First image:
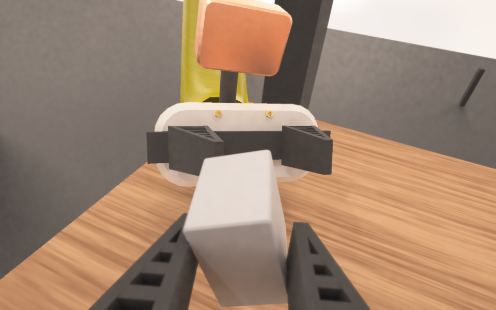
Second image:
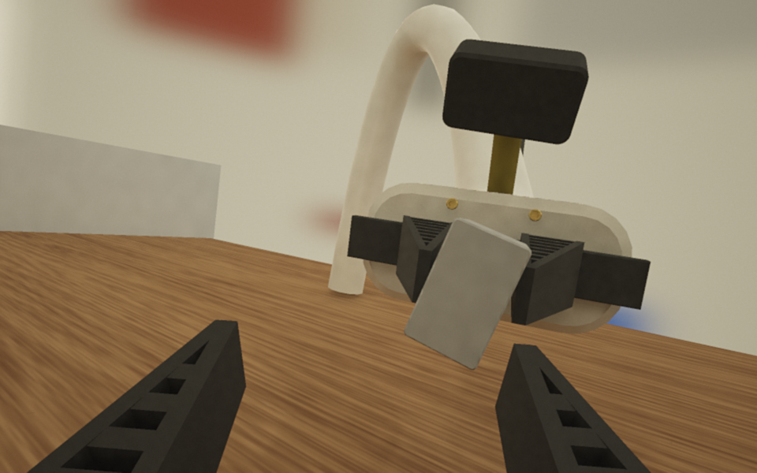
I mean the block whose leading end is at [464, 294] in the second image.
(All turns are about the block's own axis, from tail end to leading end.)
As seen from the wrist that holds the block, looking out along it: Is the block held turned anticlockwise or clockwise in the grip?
Anticlockwise
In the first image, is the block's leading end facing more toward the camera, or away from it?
Away
